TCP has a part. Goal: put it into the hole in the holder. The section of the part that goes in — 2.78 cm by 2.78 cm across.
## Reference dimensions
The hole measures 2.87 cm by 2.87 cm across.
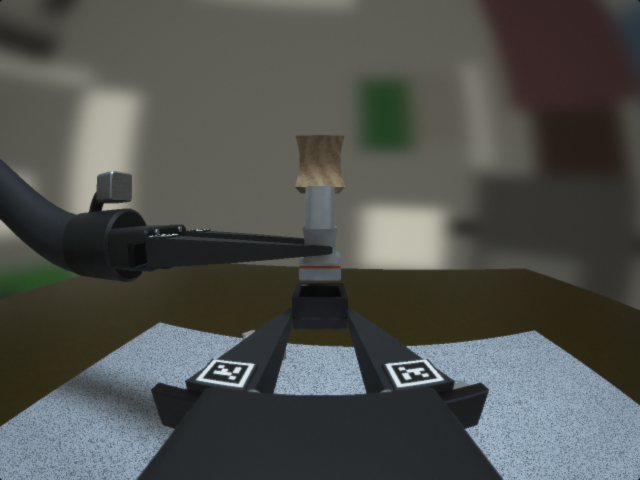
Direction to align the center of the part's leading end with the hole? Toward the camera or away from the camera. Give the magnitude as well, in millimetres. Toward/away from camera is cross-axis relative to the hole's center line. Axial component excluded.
Unclear from this view: somewhere between 9.0 mm toward and 2.0 mm away. A closer look or another angle would help.
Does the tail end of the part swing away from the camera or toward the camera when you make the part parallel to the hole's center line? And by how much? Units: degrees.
0.0°
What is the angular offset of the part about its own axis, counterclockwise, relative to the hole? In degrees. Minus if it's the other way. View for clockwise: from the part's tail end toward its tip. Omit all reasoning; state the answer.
0.0
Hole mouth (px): (320, 290)
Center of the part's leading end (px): (319, 275)
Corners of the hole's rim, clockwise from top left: (301, 284), (338, 284), (341, 296), (298, 296)
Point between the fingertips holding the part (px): (331, 246)
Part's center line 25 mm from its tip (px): (319, 241)
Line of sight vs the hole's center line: 72.4°
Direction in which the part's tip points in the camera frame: [0.00, 0.99, 0.10]
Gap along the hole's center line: 11.1 mm
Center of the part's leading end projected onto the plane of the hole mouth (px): (319, 290)
